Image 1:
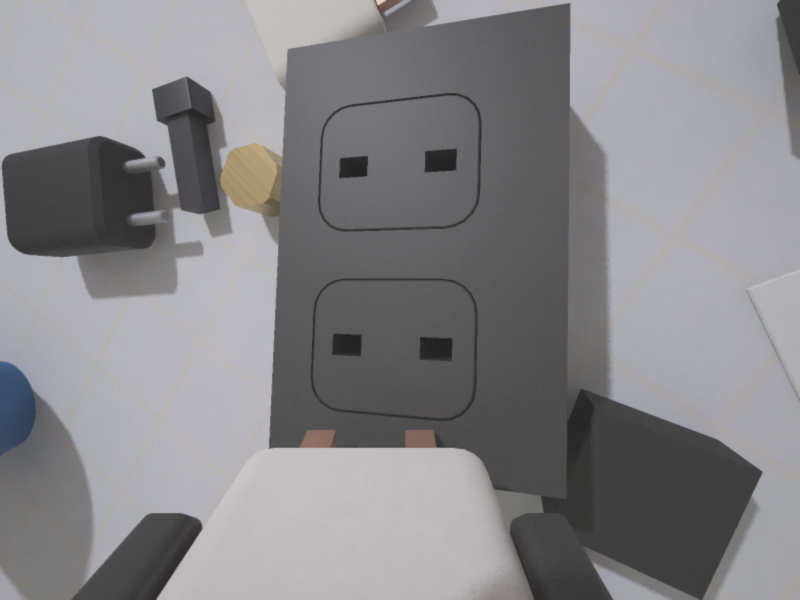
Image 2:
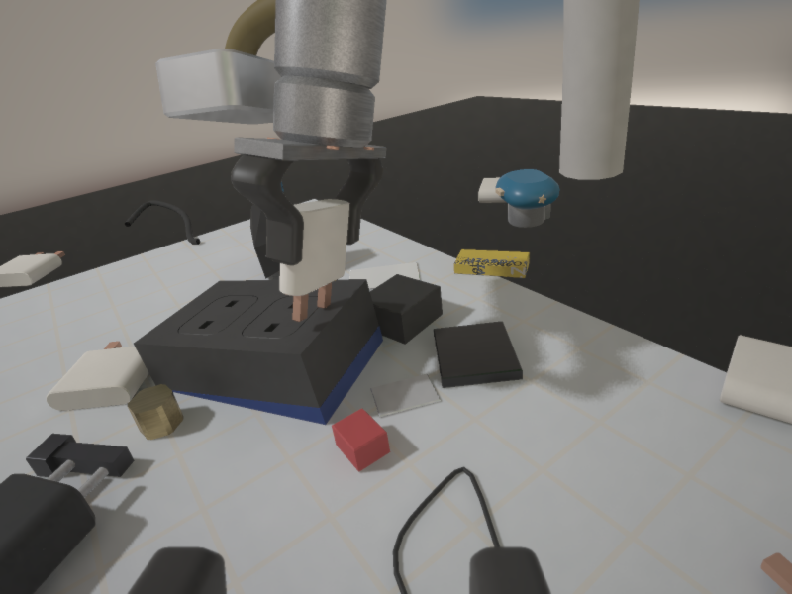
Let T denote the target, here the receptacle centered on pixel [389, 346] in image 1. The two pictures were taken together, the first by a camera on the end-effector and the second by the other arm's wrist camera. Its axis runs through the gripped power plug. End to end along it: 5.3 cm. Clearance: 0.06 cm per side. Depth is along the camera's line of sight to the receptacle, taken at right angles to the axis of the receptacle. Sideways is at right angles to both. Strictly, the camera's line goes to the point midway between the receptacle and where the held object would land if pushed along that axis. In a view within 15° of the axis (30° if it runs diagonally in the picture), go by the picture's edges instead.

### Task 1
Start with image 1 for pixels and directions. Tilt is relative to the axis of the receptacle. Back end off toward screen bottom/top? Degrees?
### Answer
Toward screen bottom, 19°
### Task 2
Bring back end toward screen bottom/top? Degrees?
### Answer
Toward screen top, 19°
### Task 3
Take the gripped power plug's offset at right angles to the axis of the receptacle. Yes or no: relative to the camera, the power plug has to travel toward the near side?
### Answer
Yes
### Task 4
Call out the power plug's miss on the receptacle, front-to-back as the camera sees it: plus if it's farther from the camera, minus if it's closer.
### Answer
+12.6 mm
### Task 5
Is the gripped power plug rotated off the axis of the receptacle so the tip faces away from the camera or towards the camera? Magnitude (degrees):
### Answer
6° away
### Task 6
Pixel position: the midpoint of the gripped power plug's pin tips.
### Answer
(370, 437)
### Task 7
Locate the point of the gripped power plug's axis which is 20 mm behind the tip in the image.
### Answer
(363, 494)
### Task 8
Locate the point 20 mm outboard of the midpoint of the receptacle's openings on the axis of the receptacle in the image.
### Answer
(360, 352)
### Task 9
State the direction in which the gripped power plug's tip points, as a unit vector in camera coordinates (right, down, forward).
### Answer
[0.00, -0.18, 0.98]
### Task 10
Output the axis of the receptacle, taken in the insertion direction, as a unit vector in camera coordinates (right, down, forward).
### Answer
[0.25, 0.06, 0.97]
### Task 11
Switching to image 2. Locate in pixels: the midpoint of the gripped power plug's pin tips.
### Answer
(312, 312)
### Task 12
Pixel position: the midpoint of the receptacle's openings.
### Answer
(284, 315)
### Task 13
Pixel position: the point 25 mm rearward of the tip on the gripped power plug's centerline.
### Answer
(315, 263)
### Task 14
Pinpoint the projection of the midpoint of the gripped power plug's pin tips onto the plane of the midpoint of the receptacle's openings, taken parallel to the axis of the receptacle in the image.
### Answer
(314, 319)
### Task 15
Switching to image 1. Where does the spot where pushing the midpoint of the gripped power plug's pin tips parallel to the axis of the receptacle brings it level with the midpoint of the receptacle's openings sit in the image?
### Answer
(376, 432)
